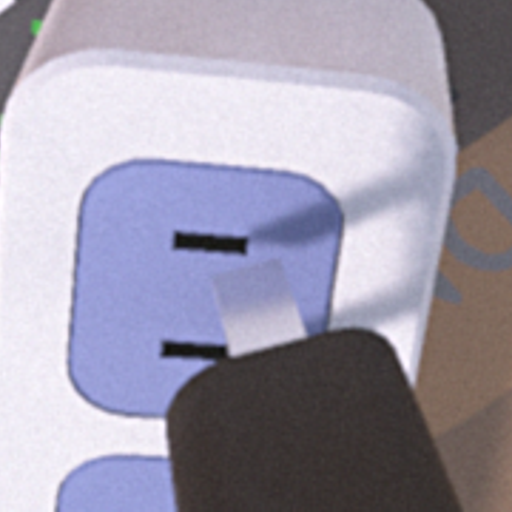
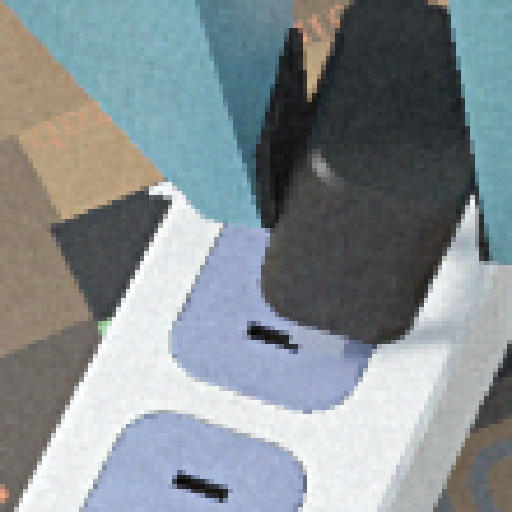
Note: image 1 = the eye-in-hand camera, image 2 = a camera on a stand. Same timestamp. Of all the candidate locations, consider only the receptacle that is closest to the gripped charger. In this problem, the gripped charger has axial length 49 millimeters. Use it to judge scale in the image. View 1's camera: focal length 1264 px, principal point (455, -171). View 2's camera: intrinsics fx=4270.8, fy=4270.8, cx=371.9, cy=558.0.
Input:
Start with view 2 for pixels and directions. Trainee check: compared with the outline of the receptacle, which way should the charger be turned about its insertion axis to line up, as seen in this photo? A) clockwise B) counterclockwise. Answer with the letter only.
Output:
A
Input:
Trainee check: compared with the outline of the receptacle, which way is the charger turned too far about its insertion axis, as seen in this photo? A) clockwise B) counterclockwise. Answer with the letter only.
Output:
B
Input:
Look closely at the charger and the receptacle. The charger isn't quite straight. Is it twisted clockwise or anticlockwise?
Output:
anticlockwise
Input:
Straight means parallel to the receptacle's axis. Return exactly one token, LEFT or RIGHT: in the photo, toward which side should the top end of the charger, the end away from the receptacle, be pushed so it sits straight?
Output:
LEFT
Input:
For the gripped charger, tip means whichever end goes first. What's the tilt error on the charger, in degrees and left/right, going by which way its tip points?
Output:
14° left
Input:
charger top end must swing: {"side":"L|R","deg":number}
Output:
{"side":"L","deg":14}
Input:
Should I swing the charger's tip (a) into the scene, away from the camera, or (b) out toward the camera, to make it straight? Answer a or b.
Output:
b
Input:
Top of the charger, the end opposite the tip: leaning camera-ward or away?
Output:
Camera-ward
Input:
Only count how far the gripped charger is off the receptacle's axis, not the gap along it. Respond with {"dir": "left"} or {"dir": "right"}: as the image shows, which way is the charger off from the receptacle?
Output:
{"dir": "right"}
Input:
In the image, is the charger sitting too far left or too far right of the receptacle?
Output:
Right
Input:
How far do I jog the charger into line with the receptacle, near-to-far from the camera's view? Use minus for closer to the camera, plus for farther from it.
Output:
+2.8 mm
